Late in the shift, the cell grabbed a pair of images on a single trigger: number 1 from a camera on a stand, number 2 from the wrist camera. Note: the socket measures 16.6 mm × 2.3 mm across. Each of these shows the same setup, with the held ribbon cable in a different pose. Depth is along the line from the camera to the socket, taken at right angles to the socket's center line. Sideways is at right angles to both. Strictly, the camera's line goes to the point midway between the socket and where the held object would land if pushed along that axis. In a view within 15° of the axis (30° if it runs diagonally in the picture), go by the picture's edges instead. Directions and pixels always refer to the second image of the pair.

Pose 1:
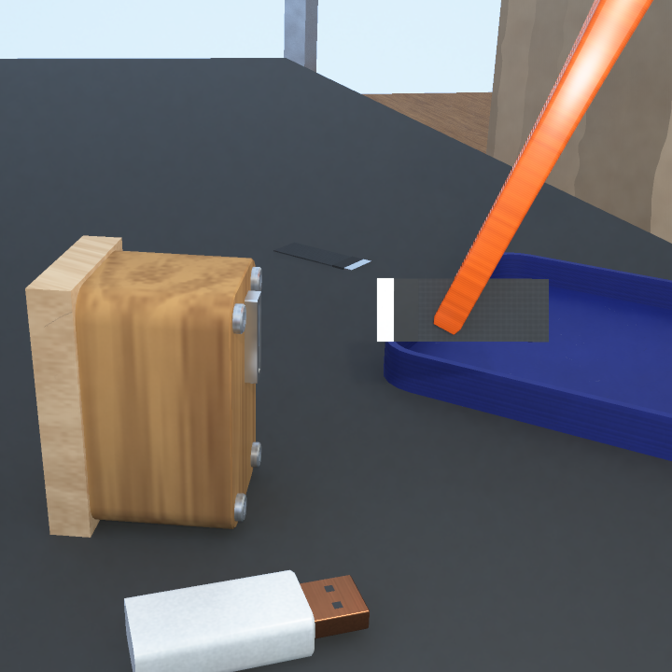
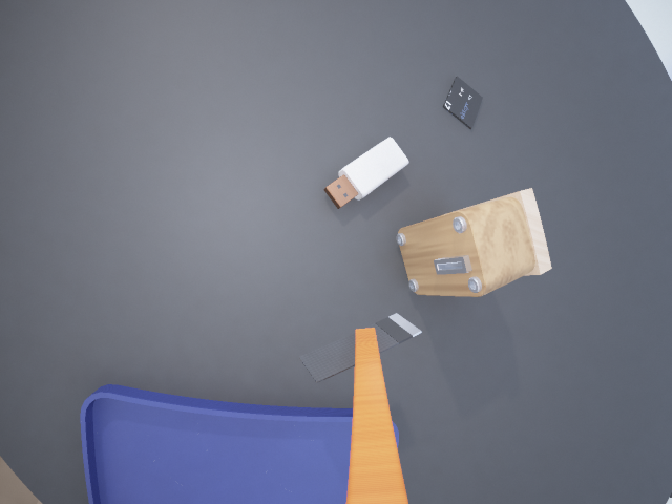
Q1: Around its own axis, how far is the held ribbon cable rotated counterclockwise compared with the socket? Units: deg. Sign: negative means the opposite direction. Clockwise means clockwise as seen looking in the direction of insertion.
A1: -23.7
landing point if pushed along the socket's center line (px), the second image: (461, 299)

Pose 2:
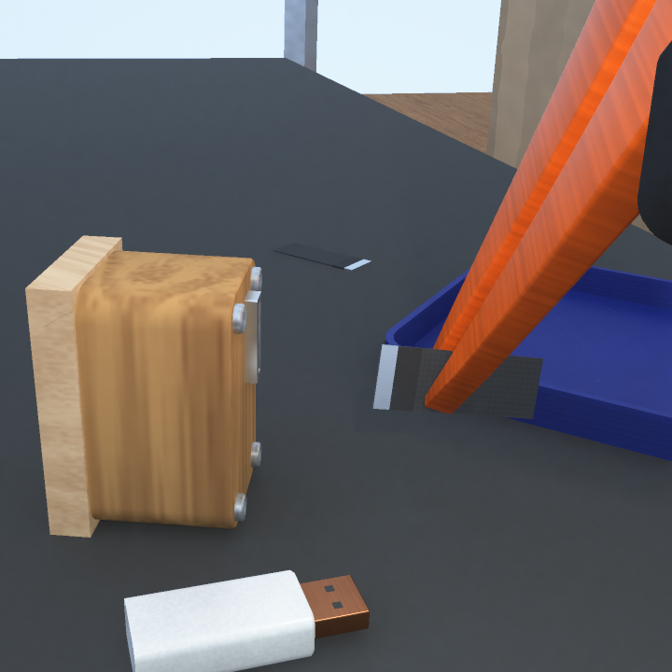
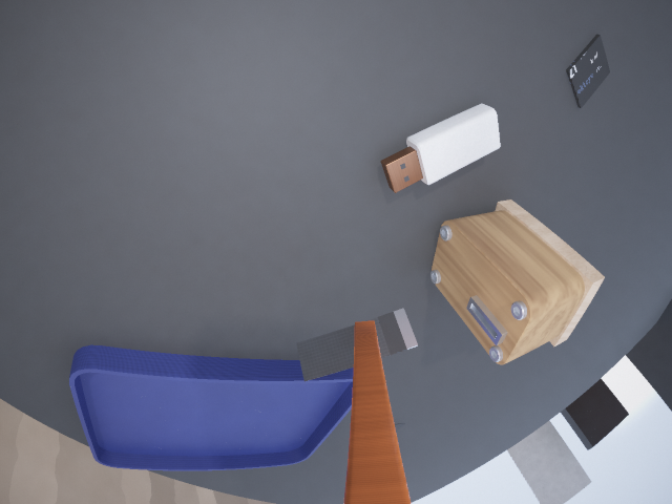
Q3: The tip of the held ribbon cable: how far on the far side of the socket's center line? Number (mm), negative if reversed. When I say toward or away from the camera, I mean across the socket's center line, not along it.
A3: 4
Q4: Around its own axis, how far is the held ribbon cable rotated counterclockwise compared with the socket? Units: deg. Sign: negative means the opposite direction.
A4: -13.1
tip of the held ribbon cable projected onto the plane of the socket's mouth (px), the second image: (472, 306)
